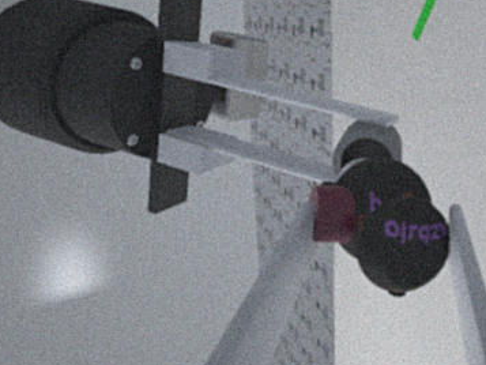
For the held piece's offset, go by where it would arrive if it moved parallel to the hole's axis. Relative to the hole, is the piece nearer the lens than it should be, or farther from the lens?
Farther
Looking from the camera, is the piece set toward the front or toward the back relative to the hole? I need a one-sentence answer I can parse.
It is set toward the back.
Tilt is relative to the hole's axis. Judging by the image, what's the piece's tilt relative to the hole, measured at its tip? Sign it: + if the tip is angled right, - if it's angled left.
-19°
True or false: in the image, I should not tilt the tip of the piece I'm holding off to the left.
True
